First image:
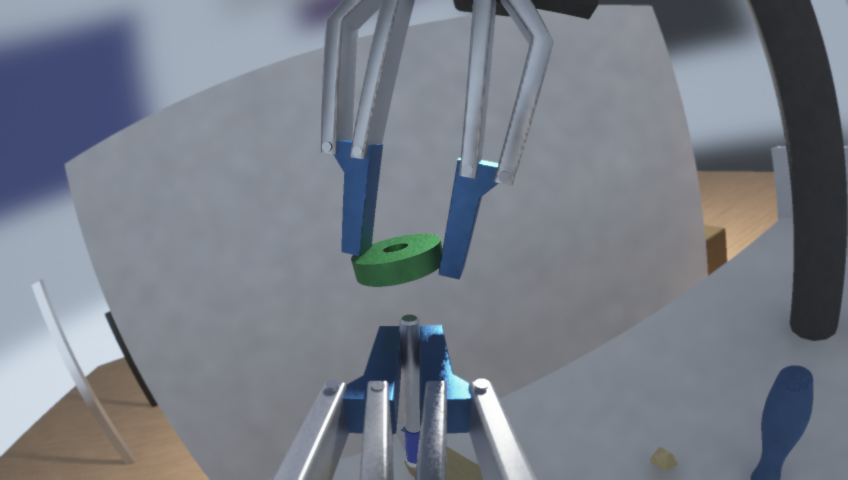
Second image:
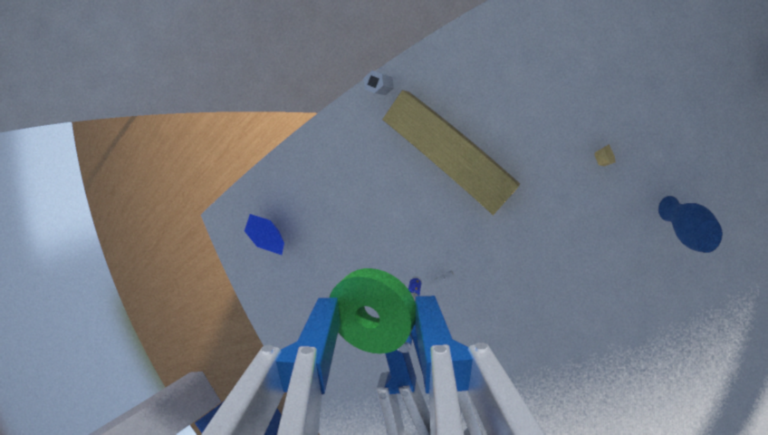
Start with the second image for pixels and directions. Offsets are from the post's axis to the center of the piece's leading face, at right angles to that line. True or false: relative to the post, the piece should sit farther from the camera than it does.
True
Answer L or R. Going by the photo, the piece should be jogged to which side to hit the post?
R
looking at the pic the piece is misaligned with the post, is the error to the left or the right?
to the left
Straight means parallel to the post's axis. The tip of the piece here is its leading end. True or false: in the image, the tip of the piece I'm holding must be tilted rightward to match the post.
False
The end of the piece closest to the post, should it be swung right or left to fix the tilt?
It should be swung left.
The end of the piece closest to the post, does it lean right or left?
It leans right.
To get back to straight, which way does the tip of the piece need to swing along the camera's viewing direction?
Away from the camera
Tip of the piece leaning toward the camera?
Yes
